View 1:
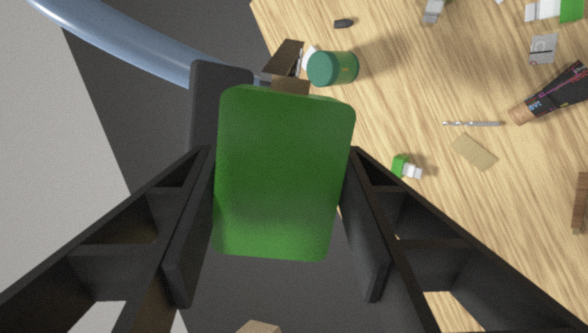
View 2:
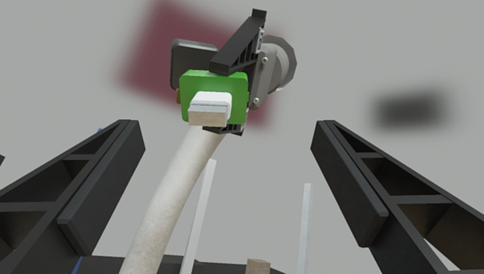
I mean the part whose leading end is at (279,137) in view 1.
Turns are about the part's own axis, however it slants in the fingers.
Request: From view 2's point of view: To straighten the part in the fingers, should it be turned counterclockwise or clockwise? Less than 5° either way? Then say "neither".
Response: clockwise
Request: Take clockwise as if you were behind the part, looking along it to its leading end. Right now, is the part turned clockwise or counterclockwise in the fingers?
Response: clockwise
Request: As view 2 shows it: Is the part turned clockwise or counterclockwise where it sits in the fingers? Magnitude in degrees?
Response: counterclockwise, 7.4°
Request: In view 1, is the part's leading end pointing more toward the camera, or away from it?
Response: away
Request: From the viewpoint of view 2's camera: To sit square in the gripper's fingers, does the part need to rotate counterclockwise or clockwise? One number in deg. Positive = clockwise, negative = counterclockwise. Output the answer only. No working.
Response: 7.4
